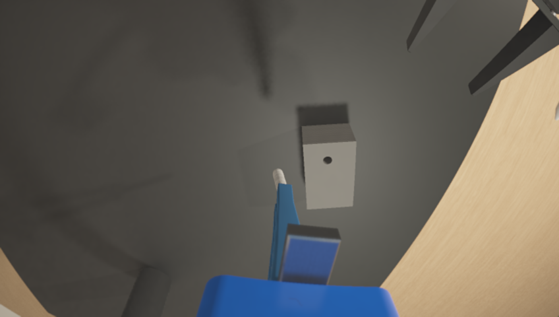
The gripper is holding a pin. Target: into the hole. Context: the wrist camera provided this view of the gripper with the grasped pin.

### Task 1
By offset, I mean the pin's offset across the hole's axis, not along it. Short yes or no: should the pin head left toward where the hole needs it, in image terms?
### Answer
No
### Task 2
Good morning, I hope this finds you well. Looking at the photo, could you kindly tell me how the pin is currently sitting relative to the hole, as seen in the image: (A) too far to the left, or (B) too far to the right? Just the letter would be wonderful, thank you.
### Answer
A
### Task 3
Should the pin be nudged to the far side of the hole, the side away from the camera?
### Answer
Yes
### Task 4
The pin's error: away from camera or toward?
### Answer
Toward the camera.
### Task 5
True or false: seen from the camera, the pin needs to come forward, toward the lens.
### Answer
False
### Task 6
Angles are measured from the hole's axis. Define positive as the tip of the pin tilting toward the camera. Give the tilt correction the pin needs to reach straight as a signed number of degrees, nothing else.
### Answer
11
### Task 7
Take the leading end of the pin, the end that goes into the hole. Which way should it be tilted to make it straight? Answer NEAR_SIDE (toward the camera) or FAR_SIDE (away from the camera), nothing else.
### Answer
NEAR_SIDE
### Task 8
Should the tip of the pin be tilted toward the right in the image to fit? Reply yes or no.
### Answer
yes
